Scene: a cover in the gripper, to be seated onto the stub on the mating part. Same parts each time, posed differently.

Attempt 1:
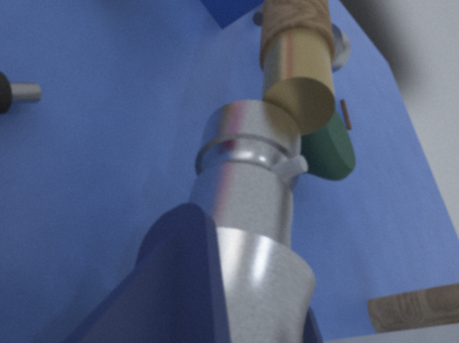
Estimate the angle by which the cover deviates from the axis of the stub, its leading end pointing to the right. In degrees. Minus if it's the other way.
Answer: 3
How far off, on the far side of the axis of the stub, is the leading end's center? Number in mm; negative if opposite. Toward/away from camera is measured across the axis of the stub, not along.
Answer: 11.1
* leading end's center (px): [251, 138]
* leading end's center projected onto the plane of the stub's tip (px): [251, 136]
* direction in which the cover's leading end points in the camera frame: [0.19, -0.74, 0.64]

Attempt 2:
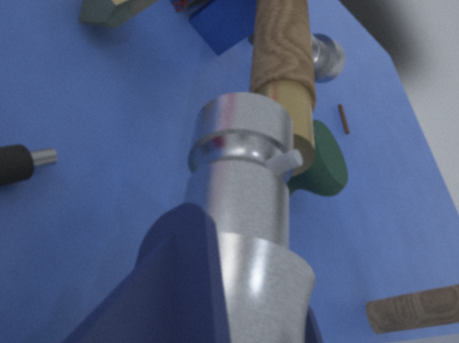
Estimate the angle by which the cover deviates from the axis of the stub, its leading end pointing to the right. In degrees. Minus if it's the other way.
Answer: 1
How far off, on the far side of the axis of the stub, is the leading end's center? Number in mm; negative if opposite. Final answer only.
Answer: -11.8
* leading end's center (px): [243, 130]
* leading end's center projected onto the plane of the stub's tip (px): [243, 127]
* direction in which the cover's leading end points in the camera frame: [0.14, -0.78, 0.60]

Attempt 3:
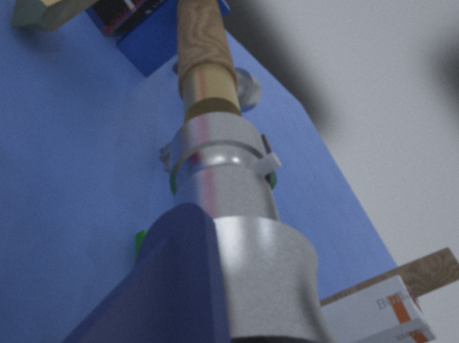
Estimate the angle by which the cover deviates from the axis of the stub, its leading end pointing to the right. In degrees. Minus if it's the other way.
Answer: 0
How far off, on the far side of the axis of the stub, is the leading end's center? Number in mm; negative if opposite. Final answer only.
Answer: -0.4
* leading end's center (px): [216, 152]
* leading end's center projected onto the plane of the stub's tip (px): [212, 122]
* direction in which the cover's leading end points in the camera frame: [-0.04, -0.65, 0.76]

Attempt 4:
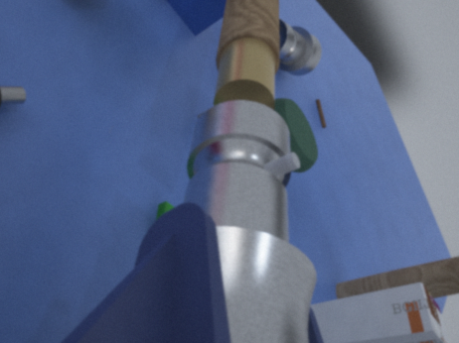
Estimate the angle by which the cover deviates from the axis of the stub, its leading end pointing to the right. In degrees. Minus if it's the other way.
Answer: 0
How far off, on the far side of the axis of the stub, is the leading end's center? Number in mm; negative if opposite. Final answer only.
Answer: 0.0
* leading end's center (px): [240, 139]
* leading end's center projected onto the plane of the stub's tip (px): [243, 105]
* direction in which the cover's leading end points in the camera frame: [0.13, -0.74, 0.66]

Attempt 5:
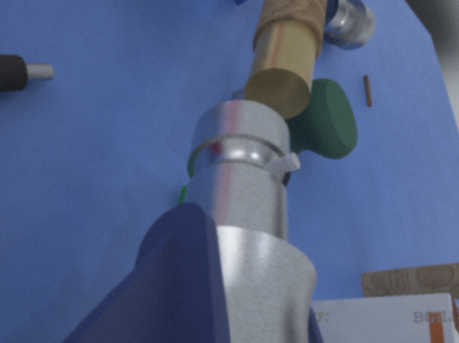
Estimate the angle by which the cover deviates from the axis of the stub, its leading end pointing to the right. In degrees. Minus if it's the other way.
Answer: -6
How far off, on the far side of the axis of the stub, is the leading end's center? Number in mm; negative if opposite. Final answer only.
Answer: 6.0
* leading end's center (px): [240, 139]
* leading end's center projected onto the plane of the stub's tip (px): [249, 104]
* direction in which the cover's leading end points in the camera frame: [0.13, -0.74, 0.66]
